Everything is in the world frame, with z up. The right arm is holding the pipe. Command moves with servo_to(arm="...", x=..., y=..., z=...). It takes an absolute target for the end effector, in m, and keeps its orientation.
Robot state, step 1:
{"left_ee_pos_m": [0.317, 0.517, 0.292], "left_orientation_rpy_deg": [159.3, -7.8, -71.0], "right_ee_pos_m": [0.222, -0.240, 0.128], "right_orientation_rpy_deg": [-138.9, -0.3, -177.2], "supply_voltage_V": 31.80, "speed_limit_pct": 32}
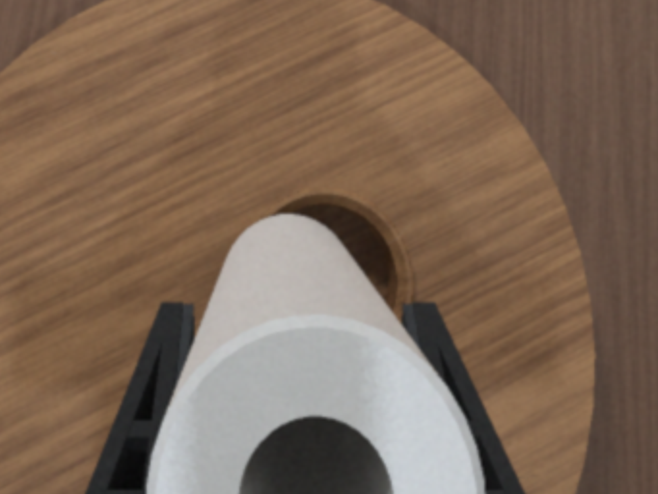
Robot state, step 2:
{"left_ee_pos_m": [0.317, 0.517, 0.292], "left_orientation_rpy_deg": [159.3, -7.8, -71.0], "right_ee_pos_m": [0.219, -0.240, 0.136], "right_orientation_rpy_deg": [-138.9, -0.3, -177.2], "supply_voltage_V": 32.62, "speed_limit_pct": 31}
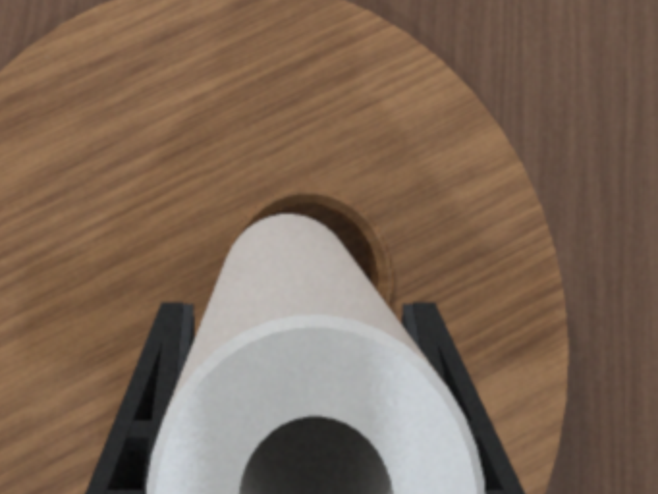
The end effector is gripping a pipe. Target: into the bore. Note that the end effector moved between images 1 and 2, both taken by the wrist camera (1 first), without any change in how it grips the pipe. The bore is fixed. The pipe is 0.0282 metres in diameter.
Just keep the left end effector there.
servo_to(arm="left", x=0.317, y=0.517, z=0.292)

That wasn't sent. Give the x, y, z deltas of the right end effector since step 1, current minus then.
[-0.003, 0.000, 0.008]

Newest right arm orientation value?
[-138.9, -0.3, -177.2]

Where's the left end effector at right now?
[0.317, 0.517, 0.292]
